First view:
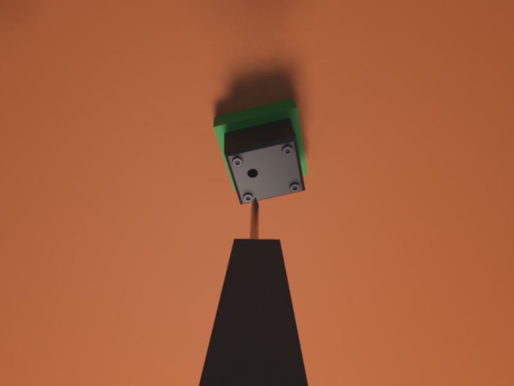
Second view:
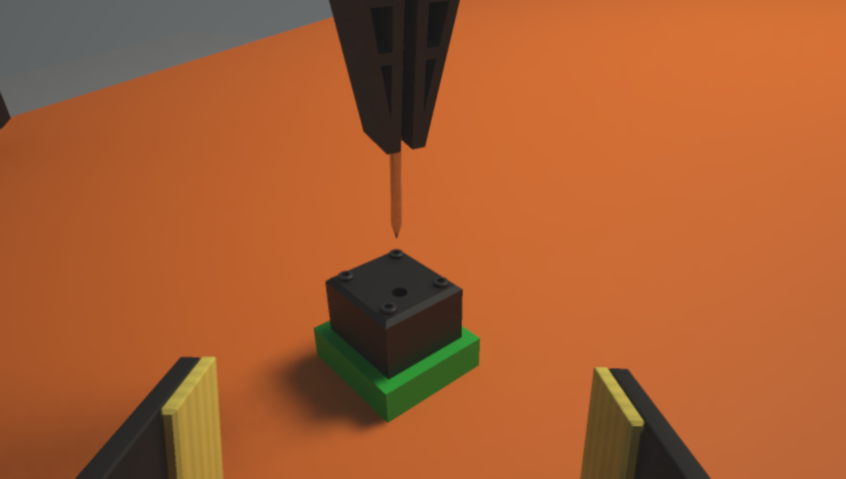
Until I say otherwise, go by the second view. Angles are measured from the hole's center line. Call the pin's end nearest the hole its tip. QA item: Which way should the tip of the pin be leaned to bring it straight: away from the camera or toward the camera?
The tip should be leaned 4° toward the camera.

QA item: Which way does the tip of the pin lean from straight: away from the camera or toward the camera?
The tip leans 4° away from the camera.

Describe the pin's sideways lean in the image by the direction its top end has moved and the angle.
Right, 2°

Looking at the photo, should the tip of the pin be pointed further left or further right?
It should be pointed further right.
